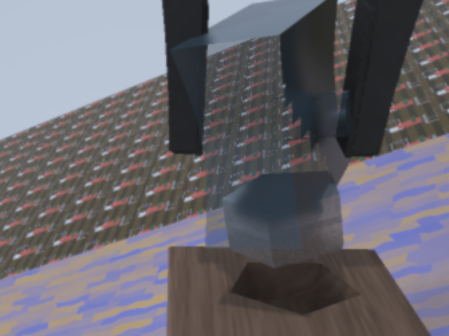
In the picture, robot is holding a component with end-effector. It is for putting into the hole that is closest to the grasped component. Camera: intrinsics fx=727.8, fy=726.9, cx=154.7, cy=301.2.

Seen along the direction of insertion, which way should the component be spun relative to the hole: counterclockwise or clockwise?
It should be spun counterclockwise.
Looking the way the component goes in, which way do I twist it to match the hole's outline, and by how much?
Counterclockwise, 22.6°
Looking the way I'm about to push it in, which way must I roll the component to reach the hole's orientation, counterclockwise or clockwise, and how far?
Counterclockwise, 22.6°.
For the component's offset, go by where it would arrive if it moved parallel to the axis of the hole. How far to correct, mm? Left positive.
-2 mm
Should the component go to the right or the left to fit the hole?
It should go to the right.
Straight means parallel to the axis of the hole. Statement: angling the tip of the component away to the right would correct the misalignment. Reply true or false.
false
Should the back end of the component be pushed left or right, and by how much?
Right, 11.2°
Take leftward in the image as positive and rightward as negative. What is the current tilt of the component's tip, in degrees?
-11.2°
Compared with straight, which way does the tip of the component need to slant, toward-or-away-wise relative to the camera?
Toward the camera
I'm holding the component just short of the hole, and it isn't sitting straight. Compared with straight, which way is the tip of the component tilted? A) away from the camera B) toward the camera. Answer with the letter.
A
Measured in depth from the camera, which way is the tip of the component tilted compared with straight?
Away from the camera
